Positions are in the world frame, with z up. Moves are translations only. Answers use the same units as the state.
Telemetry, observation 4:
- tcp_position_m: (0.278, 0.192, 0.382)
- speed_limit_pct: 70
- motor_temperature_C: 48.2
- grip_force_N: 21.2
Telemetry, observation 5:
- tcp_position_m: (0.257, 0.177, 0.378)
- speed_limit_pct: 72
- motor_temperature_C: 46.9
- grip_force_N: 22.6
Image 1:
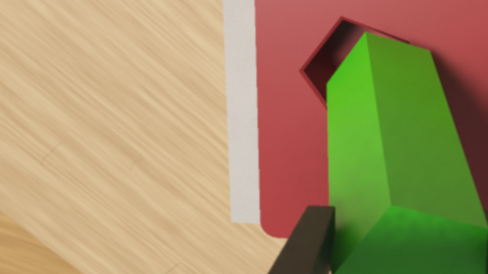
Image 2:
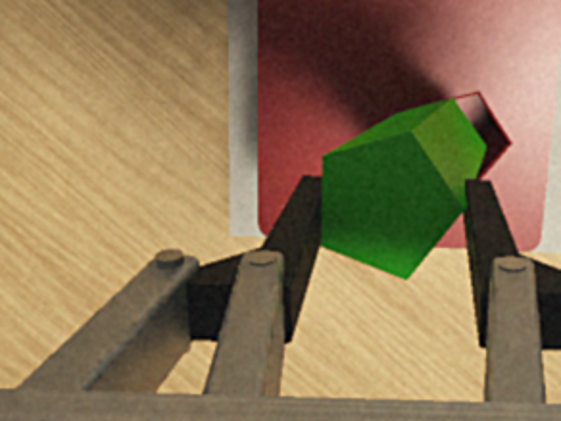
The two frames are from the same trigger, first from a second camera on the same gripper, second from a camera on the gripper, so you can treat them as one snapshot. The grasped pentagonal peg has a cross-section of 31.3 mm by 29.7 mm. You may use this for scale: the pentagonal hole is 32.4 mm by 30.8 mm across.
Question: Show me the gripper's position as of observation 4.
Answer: (0.278, 0.192, 0.382)
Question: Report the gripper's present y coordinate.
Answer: 0.177
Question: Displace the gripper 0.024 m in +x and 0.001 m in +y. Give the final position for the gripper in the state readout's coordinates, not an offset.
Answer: (0.281, 0.178, 0.378)
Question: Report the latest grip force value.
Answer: 22.6 N
